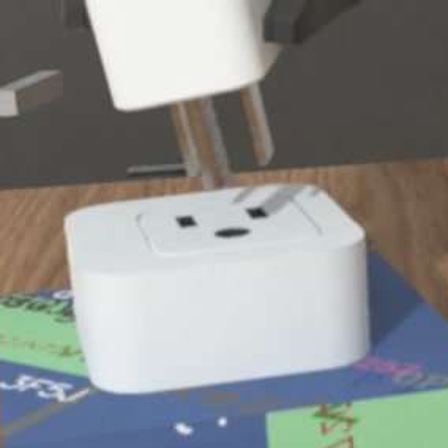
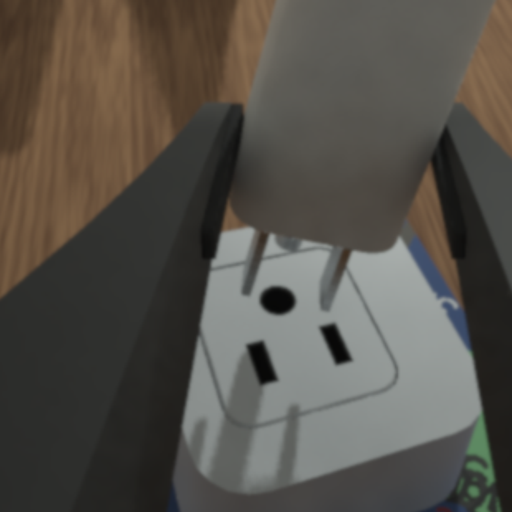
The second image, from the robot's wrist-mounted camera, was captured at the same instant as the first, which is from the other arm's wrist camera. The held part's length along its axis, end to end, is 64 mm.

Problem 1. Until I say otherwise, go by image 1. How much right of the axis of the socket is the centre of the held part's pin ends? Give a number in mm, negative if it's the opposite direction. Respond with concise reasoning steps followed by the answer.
Tip at (226, 176), socket at (226, 224)
Gap along the axis ≈ 9.6 mm
Pushed straight in, it lands at (230, 230)
Its miss has a component of 3.5 px right
Scale that way ≈ 5.79 px/mm
Offset = 3.5 / 5.79 = 0.6 mm
Answer: 0.6
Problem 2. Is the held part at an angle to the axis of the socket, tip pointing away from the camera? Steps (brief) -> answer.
Tip at (226, 176)
20 mm back along its center line: (197, 62)
If it were straight, that would be at (217, 57)
The difference has a component of 0.8 px toward the camera
At about 0.98 px/mm, that's 0.8 / 0.98 = 0.8 mm
Its rear end leans asin(0.8 / 20) = 2° that way, so its tip points away from the camera
Answer: yes
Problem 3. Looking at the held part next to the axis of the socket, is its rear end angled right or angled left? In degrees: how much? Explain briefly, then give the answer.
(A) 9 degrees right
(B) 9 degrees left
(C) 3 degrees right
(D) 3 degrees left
Tip at (226, 176)
20 mm back along its center line: (197, 62)
If it were straight, that would be at (217, 57)
The difference has a component of 20.2 px left
At about 6.06 px/mm, that's 20.2 / 6.06 = 3.3 mm
Its rear end leans asin(3.3 / 20) = 9° that way, so its tip points right
Answer: B
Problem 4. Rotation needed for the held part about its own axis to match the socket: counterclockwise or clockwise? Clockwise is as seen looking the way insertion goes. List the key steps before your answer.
Across its tip, its midline runs from (186, 183) to (266, 168)
Matched to the socket, that would run from (186, 187) to (266, 164)
So it's rolled about 21° clockwise
Answer: counterclockwise
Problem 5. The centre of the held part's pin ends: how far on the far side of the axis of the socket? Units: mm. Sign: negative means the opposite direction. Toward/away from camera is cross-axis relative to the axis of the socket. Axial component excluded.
-4.3
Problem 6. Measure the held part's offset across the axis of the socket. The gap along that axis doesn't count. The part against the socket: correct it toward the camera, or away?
away
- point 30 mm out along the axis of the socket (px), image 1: (212, 51)
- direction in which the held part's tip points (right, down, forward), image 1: [0.25, 0.89, 0.37]
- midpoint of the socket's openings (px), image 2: (289, 327)
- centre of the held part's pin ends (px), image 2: (286, 267)
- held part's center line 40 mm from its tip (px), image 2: (355, 62)
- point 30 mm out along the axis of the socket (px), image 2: (308, 192)
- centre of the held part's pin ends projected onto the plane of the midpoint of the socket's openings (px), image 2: (280, 307)
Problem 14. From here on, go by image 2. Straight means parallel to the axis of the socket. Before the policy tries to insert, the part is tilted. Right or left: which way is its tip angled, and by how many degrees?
Left, 8 degrees
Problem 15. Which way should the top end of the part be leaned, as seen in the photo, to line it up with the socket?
Left
